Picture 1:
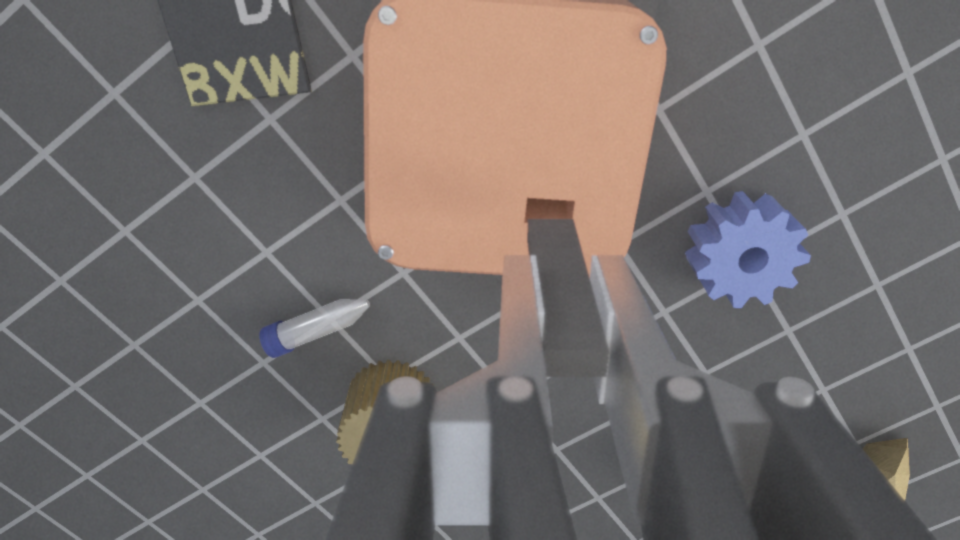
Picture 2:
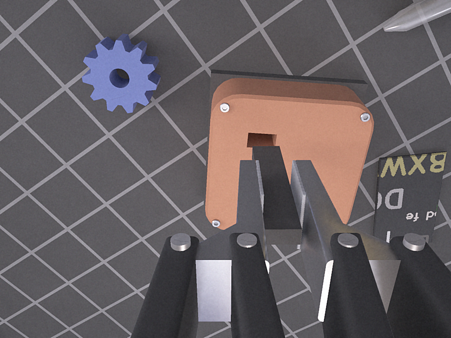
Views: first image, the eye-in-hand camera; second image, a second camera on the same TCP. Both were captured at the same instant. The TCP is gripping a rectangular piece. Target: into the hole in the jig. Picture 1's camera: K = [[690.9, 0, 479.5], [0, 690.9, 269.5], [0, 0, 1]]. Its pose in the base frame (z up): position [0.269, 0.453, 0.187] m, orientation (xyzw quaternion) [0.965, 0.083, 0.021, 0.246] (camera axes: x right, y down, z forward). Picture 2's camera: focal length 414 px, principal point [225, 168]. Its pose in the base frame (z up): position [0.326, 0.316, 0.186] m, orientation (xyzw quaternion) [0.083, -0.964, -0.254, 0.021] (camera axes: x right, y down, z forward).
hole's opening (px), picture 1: [549, 211]
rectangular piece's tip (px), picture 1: [550, 229]
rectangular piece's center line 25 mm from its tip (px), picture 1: [560, 281]
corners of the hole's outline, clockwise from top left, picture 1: [526, 197], [575, 200], [571, 225], [524, 222]
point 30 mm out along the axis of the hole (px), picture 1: [562, 269]
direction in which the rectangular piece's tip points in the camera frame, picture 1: [0.01, -0.48, 0.88]
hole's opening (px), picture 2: [261, 140]
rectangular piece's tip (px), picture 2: [265, 152]
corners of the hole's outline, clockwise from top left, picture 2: [248, 132], [276, 134], [274, 149], [246, 147]
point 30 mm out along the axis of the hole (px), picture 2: [268, 177]
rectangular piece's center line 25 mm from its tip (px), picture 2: [272, 185]
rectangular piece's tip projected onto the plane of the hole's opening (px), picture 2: [263, 140]
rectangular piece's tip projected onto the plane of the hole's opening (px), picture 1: [546, 211]
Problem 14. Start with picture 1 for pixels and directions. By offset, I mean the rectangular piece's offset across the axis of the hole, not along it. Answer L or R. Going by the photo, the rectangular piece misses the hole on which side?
L
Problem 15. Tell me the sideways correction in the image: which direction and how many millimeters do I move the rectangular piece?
Right, 0.8 mm
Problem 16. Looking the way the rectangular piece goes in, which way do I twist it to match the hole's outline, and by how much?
Clockwise, 4°
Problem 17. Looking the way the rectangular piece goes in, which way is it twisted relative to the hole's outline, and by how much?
Counterclockwise, 4°
